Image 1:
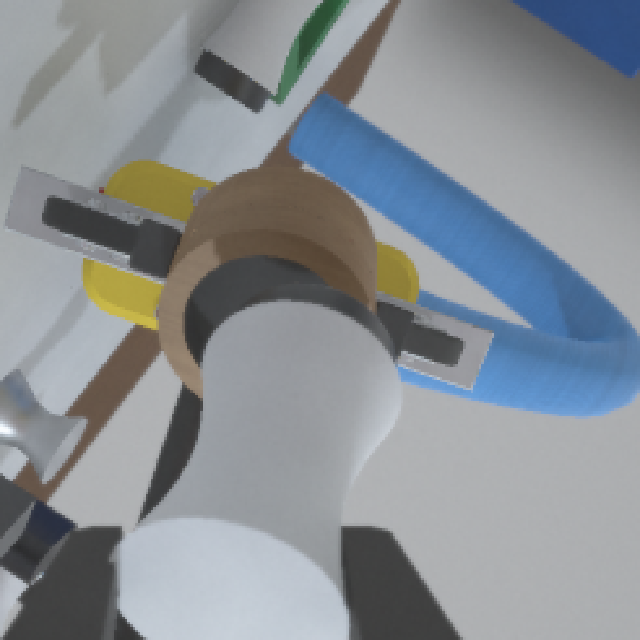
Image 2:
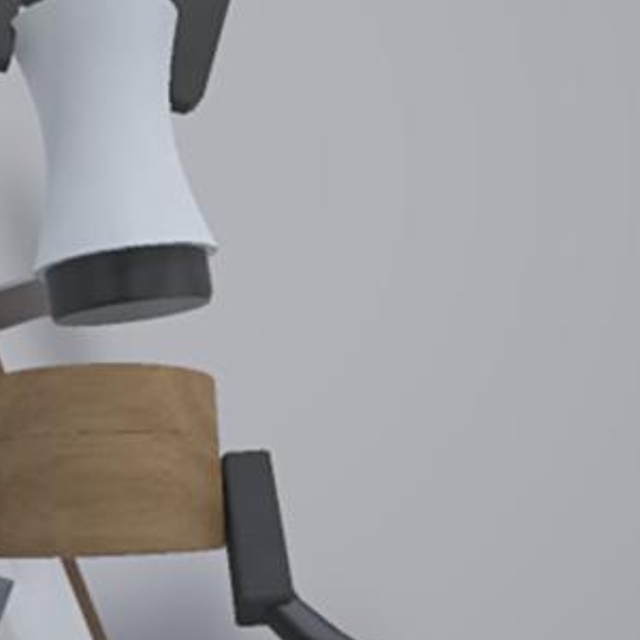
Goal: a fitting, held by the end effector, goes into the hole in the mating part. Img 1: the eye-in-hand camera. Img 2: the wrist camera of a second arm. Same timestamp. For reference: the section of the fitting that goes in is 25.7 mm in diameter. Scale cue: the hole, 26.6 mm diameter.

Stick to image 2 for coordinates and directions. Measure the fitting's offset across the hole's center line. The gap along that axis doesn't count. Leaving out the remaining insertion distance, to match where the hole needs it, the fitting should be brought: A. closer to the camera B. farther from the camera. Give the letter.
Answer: A
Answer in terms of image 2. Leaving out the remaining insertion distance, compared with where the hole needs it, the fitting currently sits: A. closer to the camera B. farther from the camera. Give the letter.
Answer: B
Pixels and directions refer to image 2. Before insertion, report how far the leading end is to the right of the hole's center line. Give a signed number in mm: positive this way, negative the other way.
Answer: 6.3
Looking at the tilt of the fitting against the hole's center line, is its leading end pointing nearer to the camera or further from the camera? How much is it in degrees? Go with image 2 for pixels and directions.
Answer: further, 8°
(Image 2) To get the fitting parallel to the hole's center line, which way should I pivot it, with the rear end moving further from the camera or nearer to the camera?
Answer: further
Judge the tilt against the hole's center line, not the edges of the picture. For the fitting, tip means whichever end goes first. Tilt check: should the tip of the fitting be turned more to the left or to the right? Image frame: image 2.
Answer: left
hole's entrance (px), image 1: (264, 331)
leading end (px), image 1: (311, 353)
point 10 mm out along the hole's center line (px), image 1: (257, 364)
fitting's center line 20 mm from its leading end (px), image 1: (280, 443)
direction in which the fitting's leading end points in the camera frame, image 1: [0.26, -0.70, 0.66]
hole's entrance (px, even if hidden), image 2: (93, 389)
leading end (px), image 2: (132, 313)
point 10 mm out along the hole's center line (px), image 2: (91, 322)
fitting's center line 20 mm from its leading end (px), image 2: (115, 189)
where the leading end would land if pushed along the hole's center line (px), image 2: (136, 396)
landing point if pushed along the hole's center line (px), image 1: (317, 309)
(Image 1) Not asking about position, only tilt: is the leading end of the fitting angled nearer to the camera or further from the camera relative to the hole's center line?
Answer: nearer
